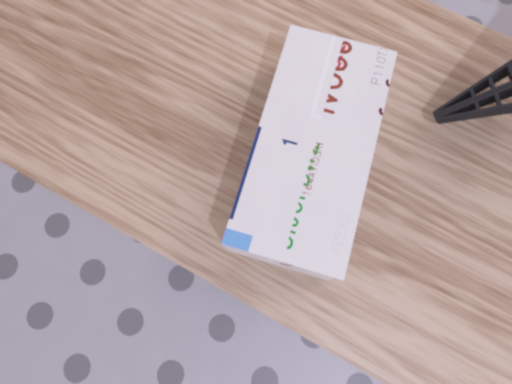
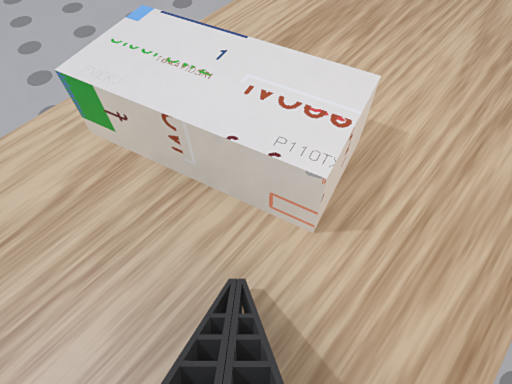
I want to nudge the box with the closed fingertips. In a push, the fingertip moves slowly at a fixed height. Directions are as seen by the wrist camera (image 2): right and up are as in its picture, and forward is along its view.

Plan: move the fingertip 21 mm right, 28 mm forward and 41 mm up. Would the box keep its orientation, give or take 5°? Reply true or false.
false
